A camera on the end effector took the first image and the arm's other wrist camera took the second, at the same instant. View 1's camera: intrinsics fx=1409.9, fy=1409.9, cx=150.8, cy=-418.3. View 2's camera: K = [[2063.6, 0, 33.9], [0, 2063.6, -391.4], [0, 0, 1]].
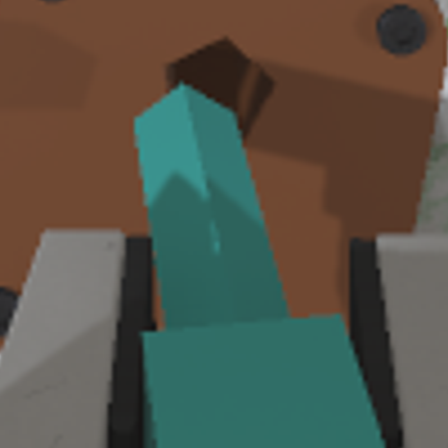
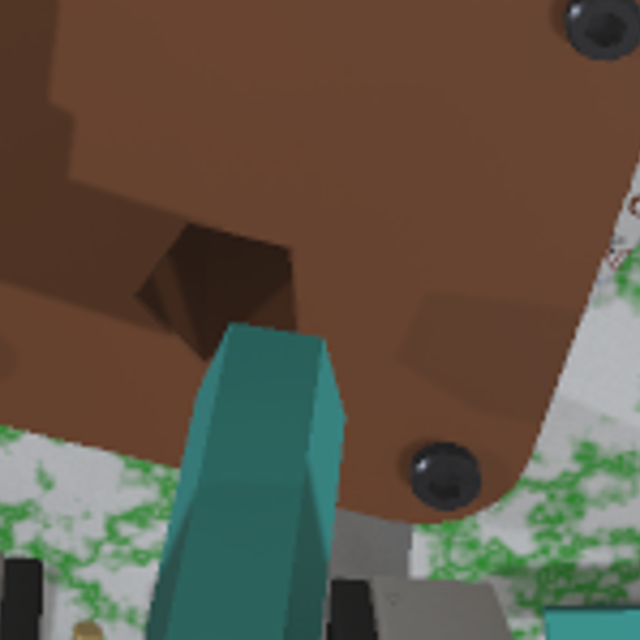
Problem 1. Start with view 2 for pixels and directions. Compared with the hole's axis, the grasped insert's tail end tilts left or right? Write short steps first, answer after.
Tip at [272, 384]
20 mm back along its center line: [236, 600]
If it were straight, that would be at [274, 619]
The difference has a component of 38.4 px left
At about 17.56 px/mm, that's 38.4 / 17.56 = 2.2 mm
Its tail end leans asin(2.2 / 20) = 6° that way, so its tip points right
Answer: Left
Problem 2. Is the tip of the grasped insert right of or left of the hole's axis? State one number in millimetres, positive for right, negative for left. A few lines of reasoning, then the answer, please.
Tip at [272, 384], hole at [222, 294]
Gap along the axis ≈ 8.4 mm
Pushed straight in, it lands at [271, 304]
Its miss has a component of 49.0 px right
Scale that way ≈ 14.31 px/mm
Offset = 49.0 / 14.31 = 3.4 mm
Answer: 3.4
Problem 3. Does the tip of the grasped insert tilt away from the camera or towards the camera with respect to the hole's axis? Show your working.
If it were straight, the grasped insert would be seen about 39° from end-on
It's seen about 36° from end-on
Its tail end leans 39 - 36 = 3° towards the camera, so its tip points away from the camera
Answer: Away
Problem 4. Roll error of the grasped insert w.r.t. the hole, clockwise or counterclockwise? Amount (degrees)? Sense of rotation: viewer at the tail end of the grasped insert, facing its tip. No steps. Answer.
Counterclockwise, 10 degrees
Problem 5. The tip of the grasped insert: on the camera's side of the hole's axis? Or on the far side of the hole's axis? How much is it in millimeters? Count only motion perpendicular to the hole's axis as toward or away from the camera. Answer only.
Far side, 0.6 mm
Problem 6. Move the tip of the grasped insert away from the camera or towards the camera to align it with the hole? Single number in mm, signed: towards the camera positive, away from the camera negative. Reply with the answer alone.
0.6
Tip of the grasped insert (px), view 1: [184, 131]
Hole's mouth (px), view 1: [216, 92]
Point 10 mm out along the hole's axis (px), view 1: [219, 143]
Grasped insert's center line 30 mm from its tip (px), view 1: [230, 351]
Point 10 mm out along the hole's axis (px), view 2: [220, 391]
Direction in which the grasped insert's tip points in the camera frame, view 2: [0.21, -0.27, 0.94]
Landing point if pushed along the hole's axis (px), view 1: [183, 89]
